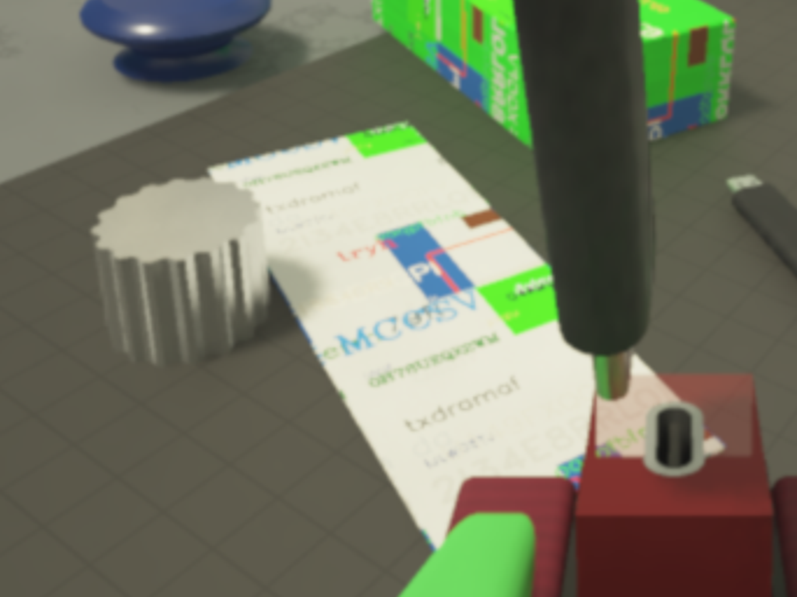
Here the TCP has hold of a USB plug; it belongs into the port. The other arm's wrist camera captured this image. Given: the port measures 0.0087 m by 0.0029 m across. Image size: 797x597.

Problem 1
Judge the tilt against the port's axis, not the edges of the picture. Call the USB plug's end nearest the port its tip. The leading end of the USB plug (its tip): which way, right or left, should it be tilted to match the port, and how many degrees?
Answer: Left, 3°

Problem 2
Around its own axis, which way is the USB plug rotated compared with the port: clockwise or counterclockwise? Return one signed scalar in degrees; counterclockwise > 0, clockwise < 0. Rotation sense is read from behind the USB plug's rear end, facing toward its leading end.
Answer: -3

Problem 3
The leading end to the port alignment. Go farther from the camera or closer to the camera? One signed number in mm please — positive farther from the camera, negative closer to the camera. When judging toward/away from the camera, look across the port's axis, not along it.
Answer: 5.0

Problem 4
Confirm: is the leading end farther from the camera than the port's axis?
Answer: no

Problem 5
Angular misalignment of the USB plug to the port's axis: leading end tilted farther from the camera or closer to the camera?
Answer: farther

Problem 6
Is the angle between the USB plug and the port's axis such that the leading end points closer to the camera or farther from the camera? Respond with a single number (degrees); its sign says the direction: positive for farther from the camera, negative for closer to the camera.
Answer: 23

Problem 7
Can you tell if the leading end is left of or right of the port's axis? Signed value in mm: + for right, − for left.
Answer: -4.3

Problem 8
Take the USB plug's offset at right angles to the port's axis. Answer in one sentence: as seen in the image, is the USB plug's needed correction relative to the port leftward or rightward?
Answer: Its needed correction is rightward.

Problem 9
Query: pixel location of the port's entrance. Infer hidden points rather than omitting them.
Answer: [674, 436]

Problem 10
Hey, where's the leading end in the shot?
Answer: [616, 355]

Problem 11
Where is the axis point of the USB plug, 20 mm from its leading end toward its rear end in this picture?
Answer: [594, 141]

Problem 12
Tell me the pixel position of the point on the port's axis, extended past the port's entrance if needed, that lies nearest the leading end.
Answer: [674, 323]

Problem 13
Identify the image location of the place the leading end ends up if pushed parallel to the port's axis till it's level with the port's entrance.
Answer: [617, 475]
